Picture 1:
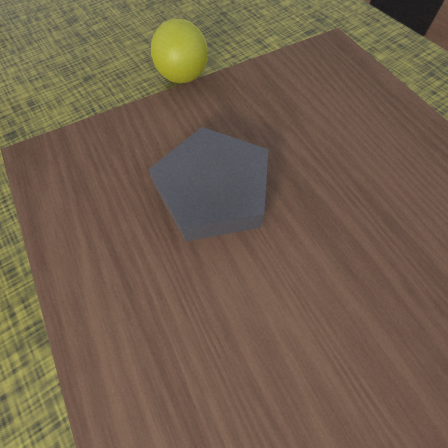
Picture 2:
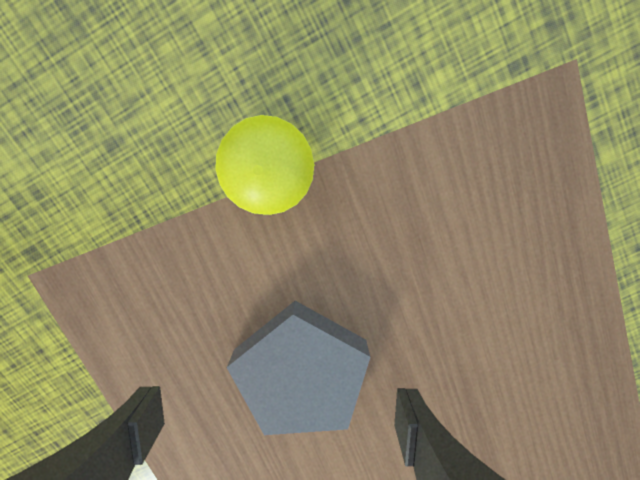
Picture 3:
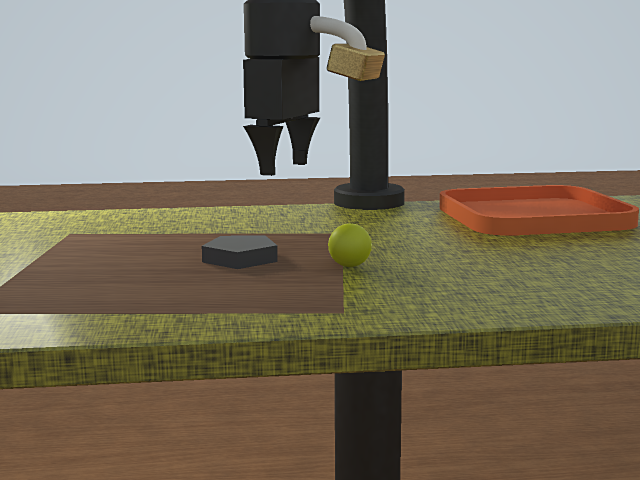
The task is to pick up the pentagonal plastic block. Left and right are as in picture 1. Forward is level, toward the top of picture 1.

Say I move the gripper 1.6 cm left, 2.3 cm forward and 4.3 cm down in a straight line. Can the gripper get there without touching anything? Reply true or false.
true
